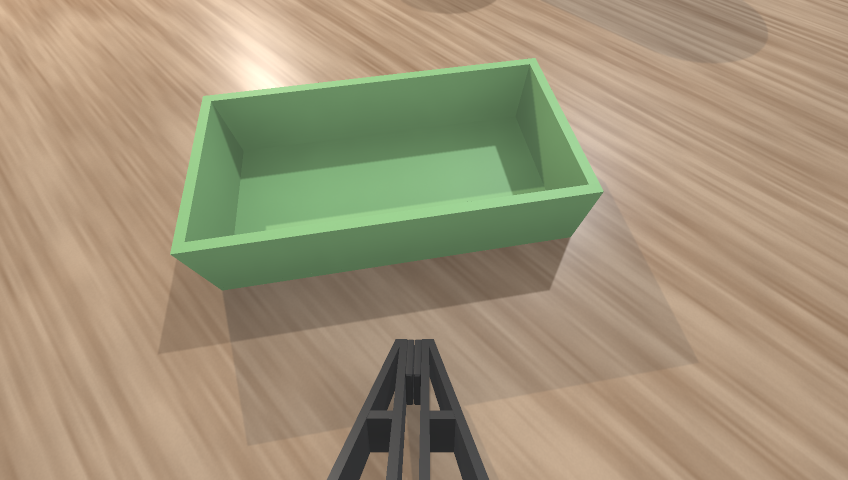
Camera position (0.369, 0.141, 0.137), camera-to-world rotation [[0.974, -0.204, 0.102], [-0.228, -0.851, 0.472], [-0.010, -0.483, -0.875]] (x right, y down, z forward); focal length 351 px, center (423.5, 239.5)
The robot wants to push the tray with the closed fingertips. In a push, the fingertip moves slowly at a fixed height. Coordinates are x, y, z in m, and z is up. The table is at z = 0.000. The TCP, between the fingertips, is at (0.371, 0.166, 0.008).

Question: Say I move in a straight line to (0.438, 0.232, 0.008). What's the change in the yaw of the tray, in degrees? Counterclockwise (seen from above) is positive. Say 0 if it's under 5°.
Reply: 22

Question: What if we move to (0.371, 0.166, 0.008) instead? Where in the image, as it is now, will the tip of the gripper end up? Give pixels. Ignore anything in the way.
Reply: (414, 352)

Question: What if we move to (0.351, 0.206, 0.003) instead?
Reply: (349, 271)

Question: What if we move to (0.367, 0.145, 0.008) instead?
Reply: (418, 419)
